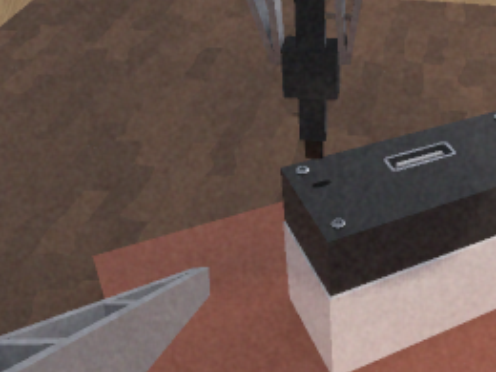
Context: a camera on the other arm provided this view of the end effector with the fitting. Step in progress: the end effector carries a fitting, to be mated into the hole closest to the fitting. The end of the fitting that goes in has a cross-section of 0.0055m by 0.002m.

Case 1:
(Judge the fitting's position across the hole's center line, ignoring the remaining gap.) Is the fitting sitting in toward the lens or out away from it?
in
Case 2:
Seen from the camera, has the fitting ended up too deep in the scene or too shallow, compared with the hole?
Too shallow
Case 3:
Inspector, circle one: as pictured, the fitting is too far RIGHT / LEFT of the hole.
Left
